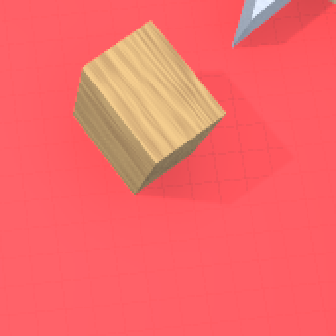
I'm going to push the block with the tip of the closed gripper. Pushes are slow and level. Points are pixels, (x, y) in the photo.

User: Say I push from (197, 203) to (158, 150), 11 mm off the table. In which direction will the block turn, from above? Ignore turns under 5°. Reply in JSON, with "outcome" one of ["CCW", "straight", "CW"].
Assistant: {"outcome": "straight"}
